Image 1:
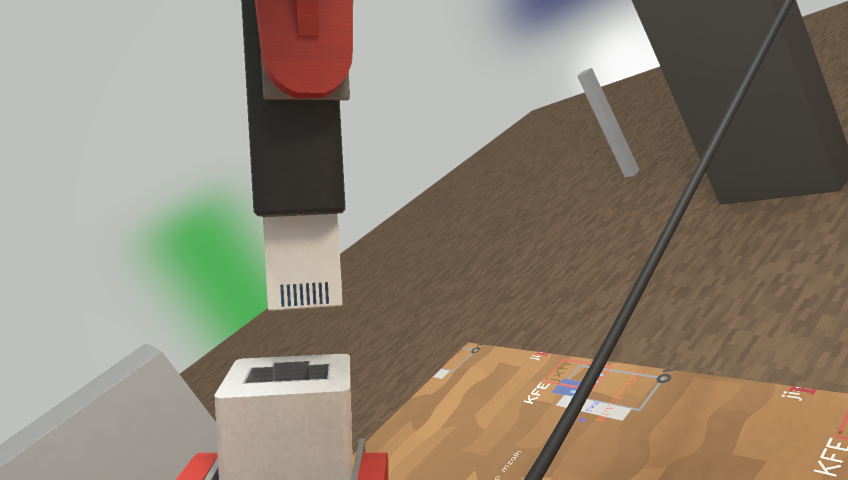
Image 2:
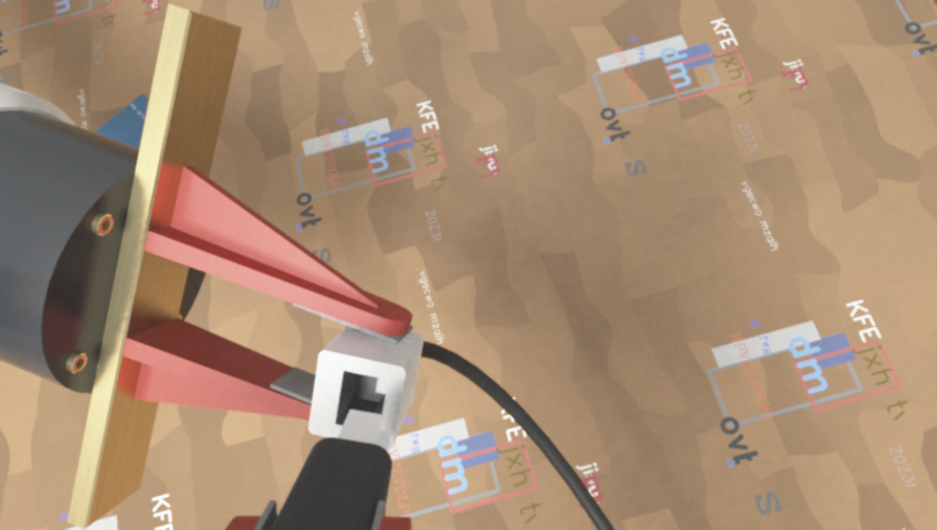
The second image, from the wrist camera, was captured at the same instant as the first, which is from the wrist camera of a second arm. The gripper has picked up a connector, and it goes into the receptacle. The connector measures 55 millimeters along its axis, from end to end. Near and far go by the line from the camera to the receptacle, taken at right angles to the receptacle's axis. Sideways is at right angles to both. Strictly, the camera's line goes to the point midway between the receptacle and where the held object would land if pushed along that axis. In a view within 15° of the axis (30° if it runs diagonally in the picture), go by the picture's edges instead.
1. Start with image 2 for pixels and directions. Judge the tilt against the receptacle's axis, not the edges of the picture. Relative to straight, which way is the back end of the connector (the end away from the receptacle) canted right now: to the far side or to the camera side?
Camera side

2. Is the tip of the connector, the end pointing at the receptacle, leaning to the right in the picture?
No

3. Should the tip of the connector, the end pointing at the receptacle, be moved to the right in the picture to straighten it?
Yes

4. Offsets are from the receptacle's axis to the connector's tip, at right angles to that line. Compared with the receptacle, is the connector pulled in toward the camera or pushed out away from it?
Pushed out

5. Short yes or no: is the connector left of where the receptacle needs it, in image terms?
No

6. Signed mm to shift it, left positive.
5 mm

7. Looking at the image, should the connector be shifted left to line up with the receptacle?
Yes
